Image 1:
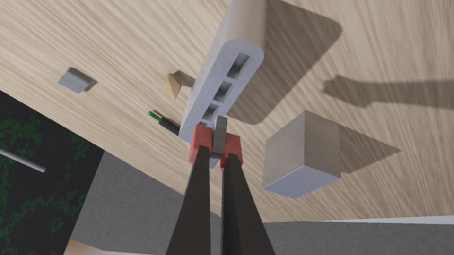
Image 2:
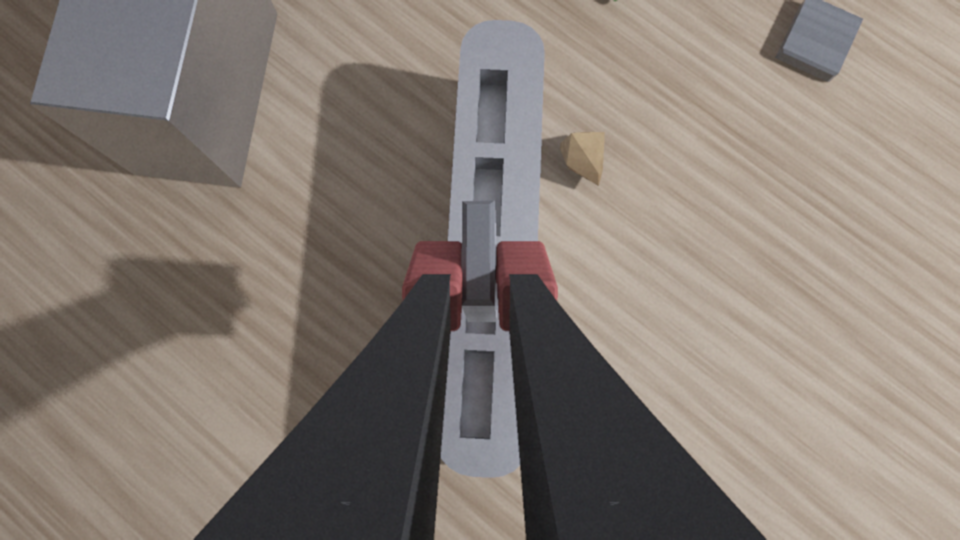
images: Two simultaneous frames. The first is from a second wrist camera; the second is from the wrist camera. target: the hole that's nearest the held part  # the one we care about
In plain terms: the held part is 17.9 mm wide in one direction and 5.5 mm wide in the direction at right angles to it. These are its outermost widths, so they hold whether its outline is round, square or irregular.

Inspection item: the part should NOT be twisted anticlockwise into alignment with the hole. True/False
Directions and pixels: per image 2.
True
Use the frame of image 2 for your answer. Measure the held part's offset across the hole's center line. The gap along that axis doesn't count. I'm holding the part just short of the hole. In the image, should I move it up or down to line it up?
up
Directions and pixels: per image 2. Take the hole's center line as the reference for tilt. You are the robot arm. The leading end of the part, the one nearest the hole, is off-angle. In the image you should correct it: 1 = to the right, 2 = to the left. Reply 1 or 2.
2
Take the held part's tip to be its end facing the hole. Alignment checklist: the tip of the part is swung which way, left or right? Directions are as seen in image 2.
right
